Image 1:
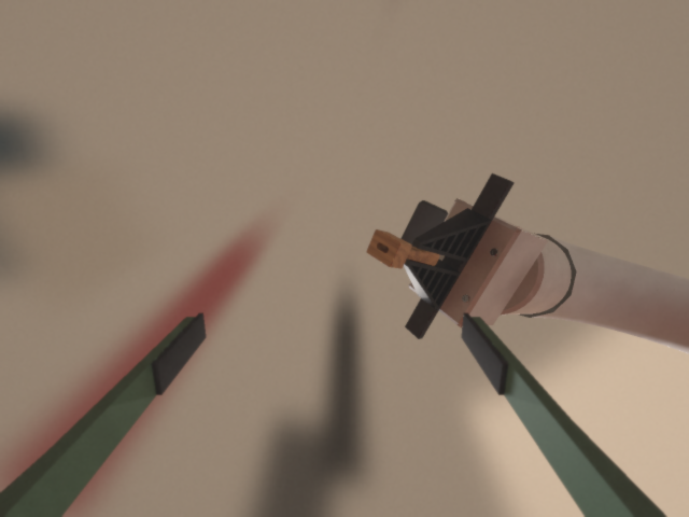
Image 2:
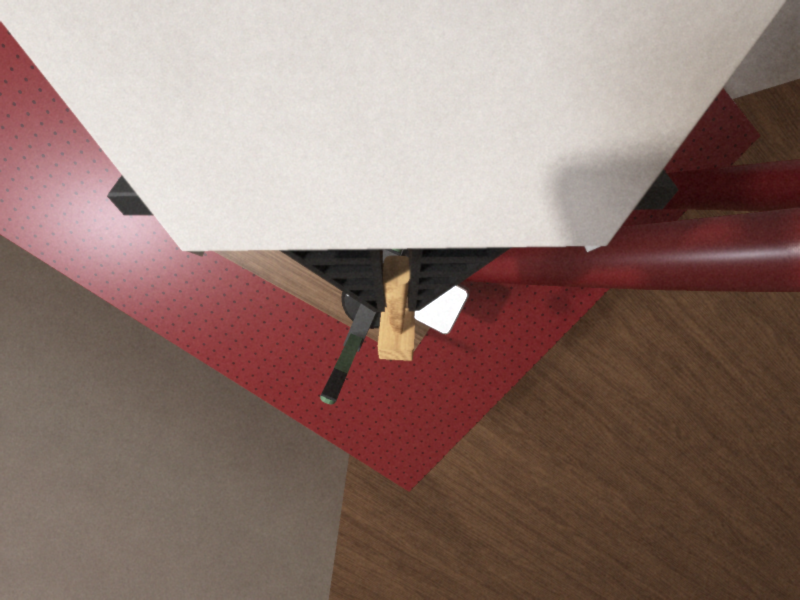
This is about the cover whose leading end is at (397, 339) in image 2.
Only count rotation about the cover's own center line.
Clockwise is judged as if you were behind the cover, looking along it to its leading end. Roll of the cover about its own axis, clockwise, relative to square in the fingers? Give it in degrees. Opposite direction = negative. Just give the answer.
4.6

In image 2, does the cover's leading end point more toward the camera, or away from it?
Away

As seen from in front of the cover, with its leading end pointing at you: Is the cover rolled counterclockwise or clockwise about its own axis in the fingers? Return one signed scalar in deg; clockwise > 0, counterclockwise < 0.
-4.6
